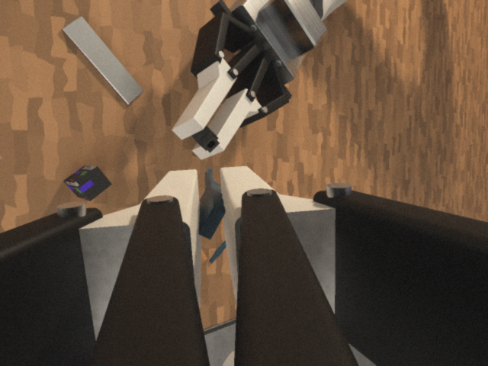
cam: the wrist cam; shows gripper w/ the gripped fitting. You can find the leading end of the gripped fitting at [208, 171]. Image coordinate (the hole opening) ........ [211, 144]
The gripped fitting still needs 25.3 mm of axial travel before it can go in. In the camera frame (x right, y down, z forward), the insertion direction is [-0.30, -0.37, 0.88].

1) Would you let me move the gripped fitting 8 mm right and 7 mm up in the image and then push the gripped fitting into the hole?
Not yet. Tilt the gripped fitting's back end 11° right and 11° down in the image, pivoting on its leading end. Twist it 16° clockwise, as seen from its back end. Then make that move, and guide it straight in.
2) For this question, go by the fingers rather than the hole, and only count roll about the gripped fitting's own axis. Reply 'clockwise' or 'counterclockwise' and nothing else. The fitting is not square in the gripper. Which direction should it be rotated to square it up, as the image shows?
counterclockwise
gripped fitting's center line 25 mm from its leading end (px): [209, 180]
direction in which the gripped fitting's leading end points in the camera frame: [-0.11, -0.19, 0.97]
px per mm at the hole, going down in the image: 1.7
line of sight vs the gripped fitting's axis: 9°
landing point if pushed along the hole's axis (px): [199, 157]
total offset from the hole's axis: 10 mm
